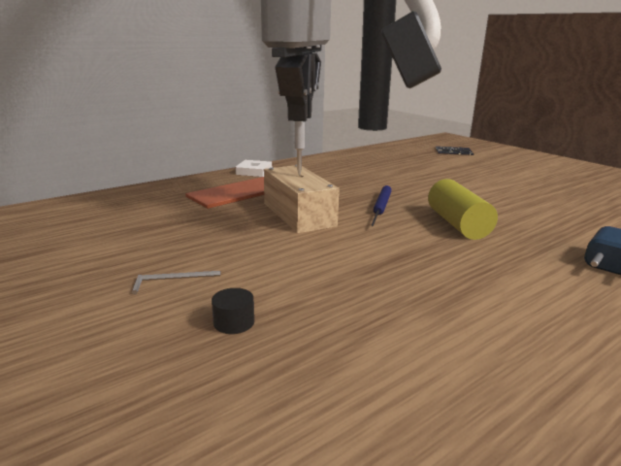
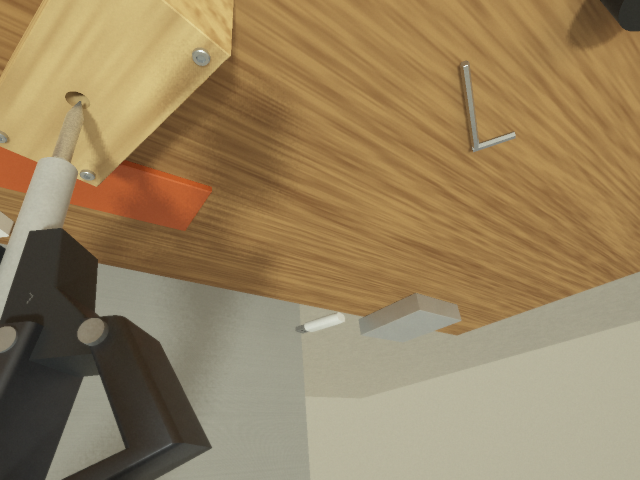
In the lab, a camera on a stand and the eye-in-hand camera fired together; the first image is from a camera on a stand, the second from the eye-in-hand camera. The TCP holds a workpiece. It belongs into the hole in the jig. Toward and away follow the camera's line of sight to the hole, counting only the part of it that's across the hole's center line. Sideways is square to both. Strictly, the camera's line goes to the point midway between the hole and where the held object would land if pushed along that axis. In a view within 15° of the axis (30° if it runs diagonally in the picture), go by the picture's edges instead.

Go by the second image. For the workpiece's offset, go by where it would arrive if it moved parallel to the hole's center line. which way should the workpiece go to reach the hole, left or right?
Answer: left
